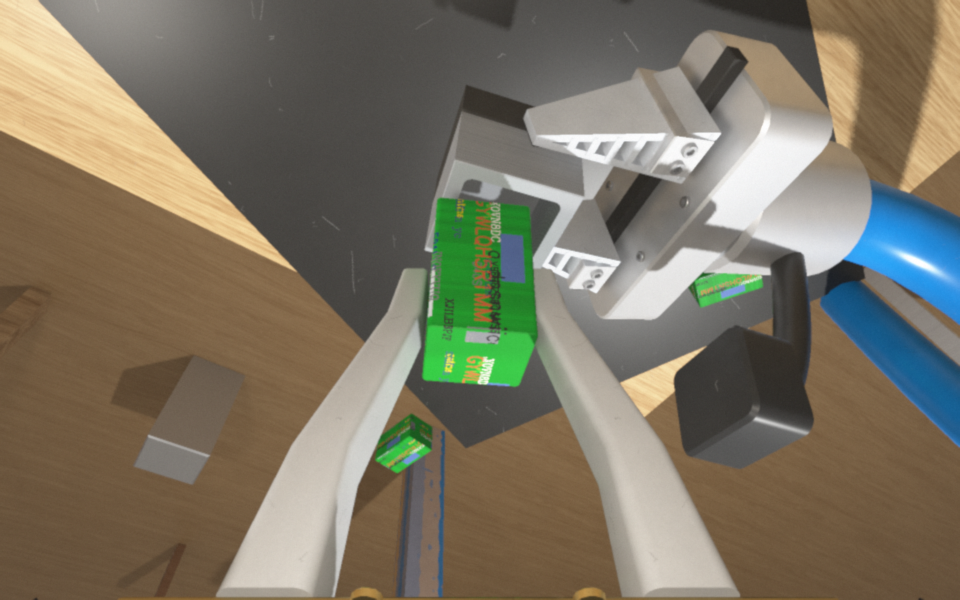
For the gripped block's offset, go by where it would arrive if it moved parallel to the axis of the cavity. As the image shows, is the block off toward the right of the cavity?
No

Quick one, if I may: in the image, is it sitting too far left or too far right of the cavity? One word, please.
left

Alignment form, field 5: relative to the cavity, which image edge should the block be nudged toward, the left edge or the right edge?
Right edge

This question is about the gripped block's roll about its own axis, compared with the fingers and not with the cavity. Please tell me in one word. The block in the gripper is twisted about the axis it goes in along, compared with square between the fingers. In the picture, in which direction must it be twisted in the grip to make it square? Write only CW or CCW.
CCW

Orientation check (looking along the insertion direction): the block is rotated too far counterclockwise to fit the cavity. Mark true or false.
True

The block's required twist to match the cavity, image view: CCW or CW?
CW

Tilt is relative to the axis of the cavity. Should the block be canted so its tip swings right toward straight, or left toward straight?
Right

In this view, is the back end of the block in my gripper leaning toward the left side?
No

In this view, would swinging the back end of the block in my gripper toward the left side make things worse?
No

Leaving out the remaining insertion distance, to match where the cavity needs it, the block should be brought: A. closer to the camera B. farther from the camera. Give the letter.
A
